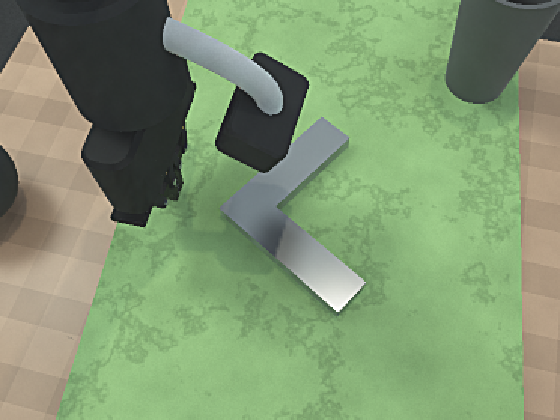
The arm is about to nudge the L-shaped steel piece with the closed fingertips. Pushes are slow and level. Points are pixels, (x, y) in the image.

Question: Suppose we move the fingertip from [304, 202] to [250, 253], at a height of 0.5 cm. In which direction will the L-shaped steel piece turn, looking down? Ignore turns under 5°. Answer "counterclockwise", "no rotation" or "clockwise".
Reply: no rotation
